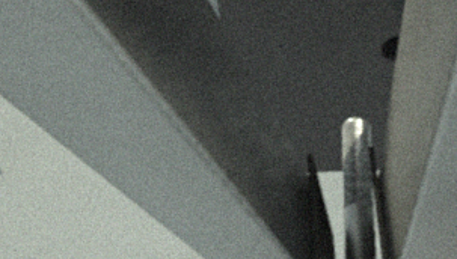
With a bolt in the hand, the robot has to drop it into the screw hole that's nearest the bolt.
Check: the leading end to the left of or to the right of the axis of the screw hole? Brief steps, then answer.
Leading end at (356, 126), screw hole at (399, 48)
Gap along the axis ≈ 13.7 mm
Pushed straight in, it lands at (350, 75)
Its miss has a component of 51.8 px to the left
Scale that way ≈ 4.69 px/mm
Offset = 51.8 / 4.69 = 11.0 mm
Answer: left
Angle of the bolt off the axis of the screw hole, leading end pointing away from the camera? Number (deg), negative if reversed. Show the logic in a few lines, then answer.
If it were straight, the bolt would be seen about 53° from end-on
It's seen about 49° from end-on
Its tail end leans 53 - 49 = 4° nearer to the camera, so its leading end points further from the camera
Answer: +4
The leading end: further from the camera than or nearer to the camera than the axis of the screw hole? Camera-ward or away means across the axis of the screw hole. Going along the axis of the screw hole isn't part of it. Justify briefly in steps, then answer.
Leading end at (356, 126), screw hole at (399, 48)
Gap along the axis ≈ 13.7 mm
Pushed straight in, it lands at (350, 75)
Its miss has a component of 20.3 px further from the camera
Scale that way ≈ 3.21 px/mm
Offset = 20.3 / 3.21 = 6.3 mm
Answer: further
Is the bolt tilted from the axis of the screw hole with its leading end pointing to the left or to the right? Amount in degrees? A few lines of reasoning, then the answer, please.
Leading end at (356, 126)
30 mm back along its center line: (360, 250)
If it were straight, that would be at (371, 254)
The difference has a component of 9.6 px to the left
At about 5.39 px/mm, that's 9.6 / 5.39 = 1.8 mm
Its tail end leans asin(1.8 / 30) = 3° that way, so its leading end points to the right
Answer: right, 3°
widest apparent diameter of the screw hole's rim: 36 px
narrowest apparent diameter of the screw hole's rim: 25 px
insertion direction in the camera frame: [-0.11, -0.87, 0.49]
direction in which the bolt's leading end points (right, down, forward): [-0.05, -0.84, 0.54]
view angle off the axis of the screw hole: 47°
